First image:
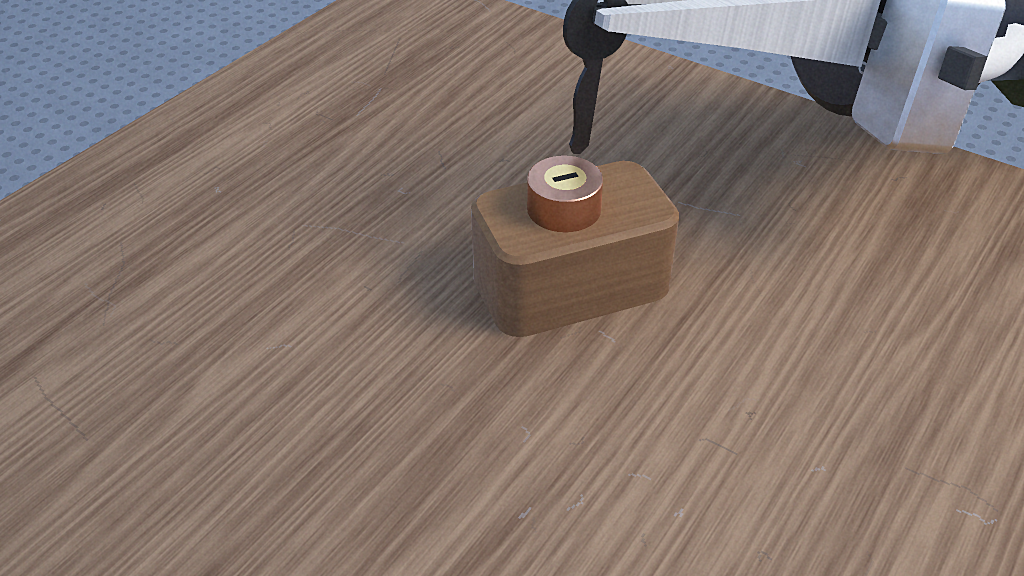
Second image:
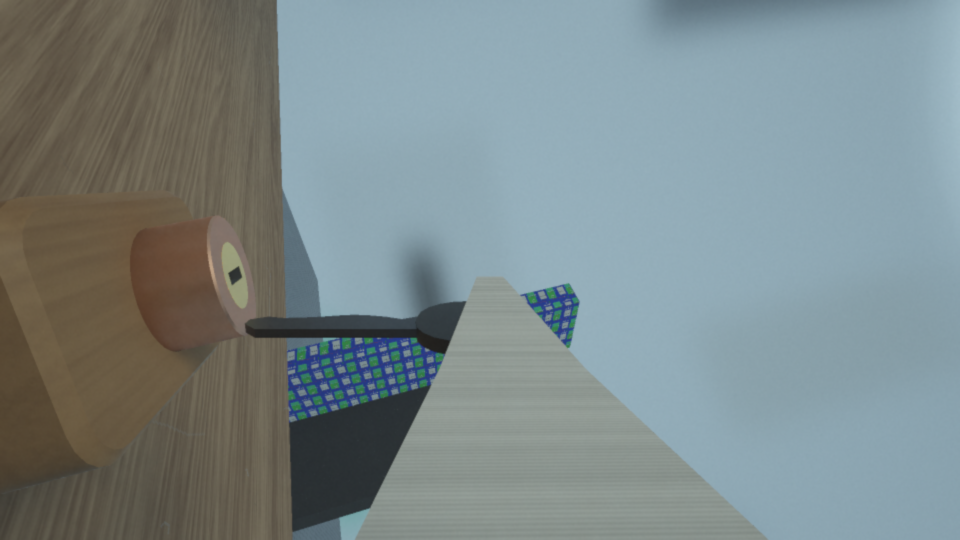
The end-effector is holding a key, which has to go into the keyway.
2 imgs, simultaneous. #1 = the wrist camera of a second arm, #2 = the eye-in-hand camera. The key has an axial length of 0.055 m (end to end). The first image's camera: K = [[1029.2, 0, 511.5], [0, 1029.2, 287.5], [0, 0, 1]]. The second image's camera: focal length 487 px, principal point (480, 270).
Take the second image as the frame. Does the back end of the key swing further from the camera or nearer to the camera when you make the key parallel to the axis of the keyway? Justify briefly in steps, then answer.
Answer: If it were straight, the key would be seen about 75° from end-on
It's seen about 66° from end-on
Its back end leans 75 - 66 = 9° nearer to the camera, so its tip points further from the camera
=> further

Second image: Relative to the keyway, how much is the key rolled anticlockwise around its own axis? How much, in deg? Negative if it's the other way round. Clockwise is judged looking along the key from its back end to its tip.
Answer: 3

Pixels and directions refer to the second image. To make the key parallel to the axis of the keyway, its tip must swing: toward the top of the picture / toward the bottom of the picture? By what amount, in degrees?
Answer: 12° down

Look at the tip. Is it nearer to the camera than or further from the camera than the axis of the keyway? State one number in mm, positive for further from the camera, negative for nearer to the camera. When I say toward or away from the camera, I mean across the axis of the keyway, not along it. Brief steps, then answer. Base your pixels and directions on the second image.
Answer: The second image: tip at (247, 325), keyway at (235, 275)
The first image: tip at (576, 152), keyway at (565, 177)
Let g be the gap along the axis, d the offset away from the second image's camera, and s the offset downward in the second image
s ≈ 10.4 mm
In the second image it looks -0.1 mm out along the axis: 0.96 g + 0.27 d - 0.01 s = -0.1
In the first image it looks 3.3 mm across the axis (right is positive): -0.97 d - 0.24 s = 3.3
Solving: g = 1.7 mm, d = -6.0 mm
=> -6.0
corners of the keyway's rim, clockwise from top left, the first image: (551, 177), (575, 172), (578, 176), (554, 182)
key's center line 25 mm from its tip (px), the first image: (587, 81)
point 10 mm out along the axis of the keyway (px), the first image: (566, 152)
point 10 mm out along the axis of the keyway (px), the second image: (285, 264)
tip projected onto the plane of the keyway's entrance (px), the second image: (238, 327)
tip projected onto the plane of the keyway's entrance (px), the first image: (575, 157)
